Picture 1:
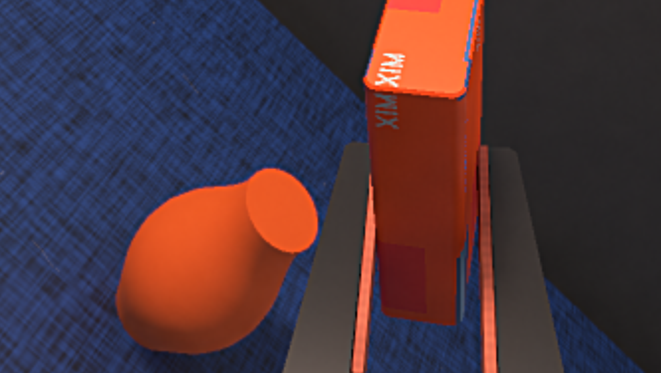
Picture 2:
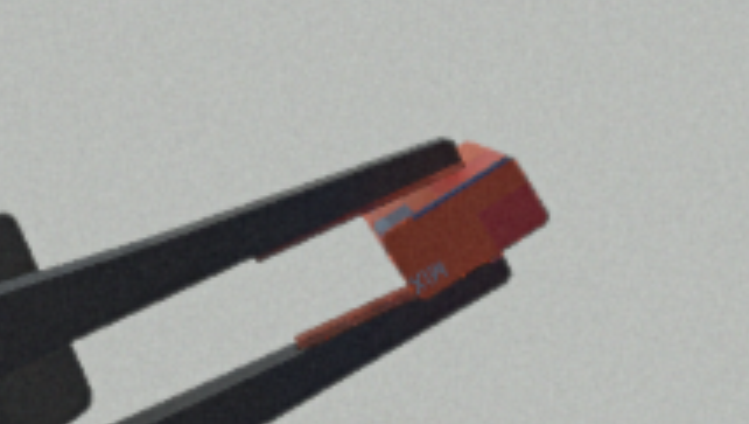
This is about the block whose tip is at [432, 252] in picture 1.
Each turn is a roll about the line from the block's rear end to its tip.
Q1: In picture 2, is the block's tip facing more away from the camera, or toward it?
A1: Toward
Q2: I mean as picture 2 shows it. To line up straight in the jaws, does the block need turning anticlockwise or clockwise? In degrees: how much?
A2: Clockwise, 7 deg
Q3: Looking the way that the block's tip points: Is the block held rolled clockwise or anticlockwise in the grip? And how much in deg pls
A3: Clockwise, 7 deg
